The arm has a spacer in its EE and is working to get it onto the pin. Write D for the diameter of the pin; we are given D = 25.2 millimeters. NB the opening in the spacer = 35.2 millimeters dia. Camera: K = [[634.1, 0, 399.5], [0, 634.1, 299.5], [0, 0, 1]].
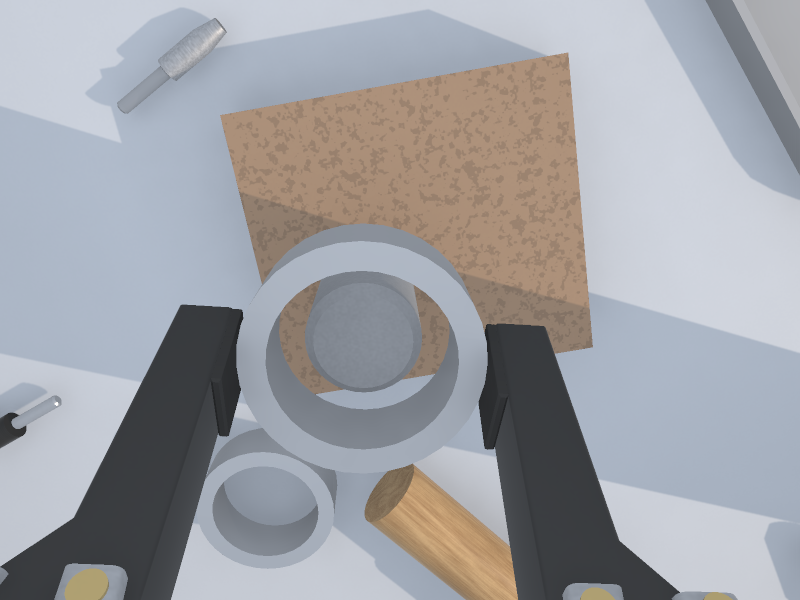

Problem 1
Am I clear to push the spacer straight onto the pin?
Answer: Yes. It's lined up and straight, so push it straight on.
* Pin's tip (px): [363, 342]
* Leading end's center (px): [364, 332]
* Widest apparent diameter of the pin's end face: 100 px
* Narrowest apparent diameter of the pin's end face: 92 px
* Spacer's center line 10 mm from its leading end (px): [363, 351]
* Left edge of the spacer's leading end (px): [253, 325]
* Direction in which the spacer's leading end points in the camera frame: [-0.03, -0.30, 0.95]
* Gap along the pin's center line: 2.6 mm
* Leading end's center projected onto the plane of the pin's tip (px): [364, 328]
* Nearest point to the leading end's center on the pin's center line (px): [363, 347]
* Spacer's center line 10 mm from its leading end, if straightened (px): [363, 351]
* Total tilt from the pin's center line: 0°
